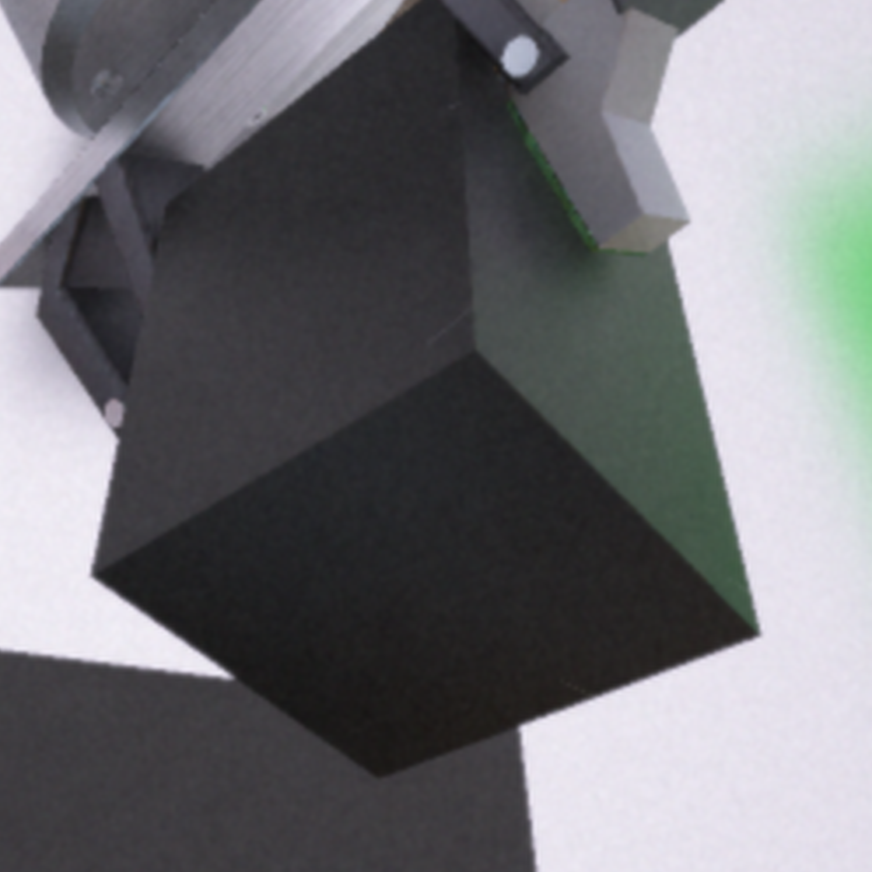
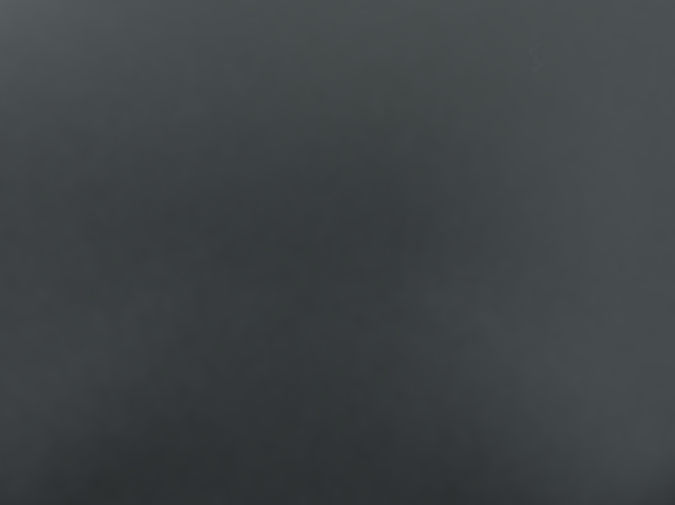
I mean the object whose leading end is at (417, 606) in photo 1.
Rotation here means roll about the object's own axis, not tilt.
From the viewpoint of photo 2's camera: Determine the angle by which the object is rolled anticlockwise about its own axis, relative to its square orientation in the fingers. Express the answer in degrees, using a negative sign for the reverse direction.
6.0

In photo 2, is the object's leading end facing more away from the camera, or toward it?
away
